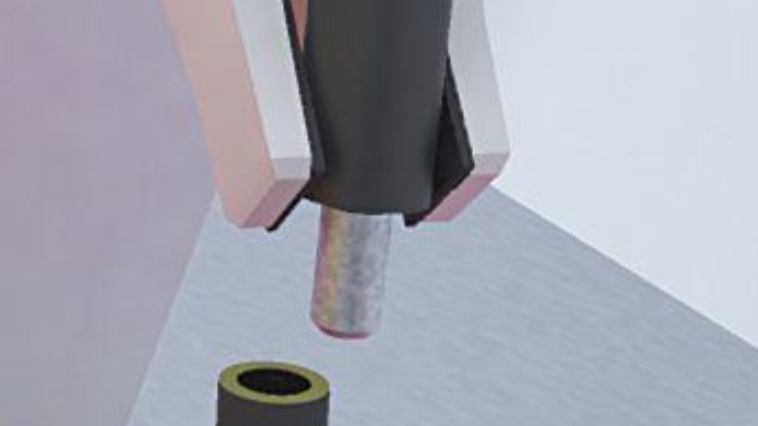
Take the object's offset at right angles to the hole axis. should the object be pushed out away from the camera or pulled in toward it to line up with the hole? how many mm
pulled in toward the camera, 2.6 mm

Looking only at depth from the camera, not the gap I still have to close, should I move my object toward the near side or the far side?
Toward the near side.

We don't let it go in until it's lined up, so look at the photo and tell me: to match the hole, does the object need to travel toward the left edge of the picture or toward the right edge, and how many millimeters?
Toward the left edge, 5.2 mm

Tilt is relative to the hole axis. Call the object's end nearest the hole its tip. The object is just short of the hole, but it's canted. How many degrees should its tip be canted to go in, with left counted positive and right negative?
-2.8°
